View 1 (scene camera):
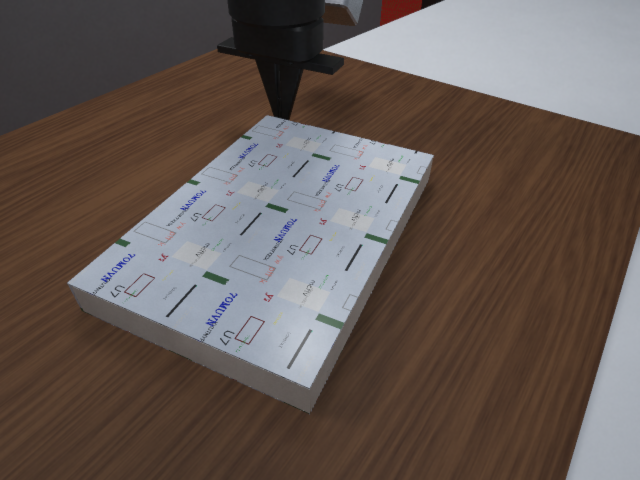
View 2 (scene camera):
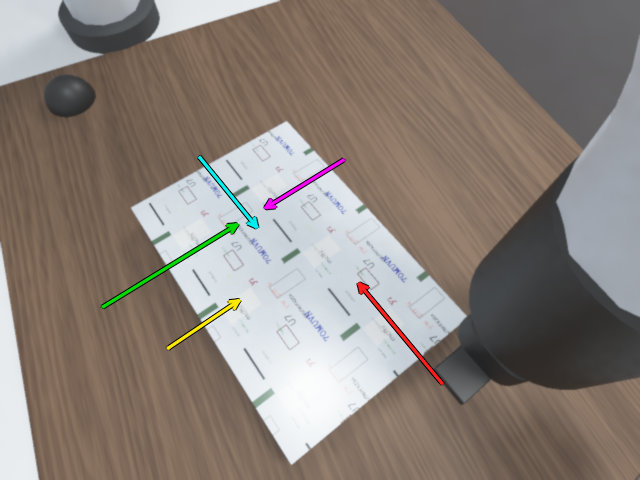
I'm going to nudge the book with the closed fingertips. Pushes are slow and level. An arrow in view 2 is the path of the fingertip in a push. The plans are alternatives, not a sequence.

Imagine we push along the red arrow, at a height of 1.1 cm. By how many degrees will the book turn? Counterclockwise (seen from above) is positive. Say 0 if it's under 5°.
8

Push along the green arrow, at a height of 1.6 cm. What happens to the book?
It slides, and turns clockwise by about 20° (seen from above).
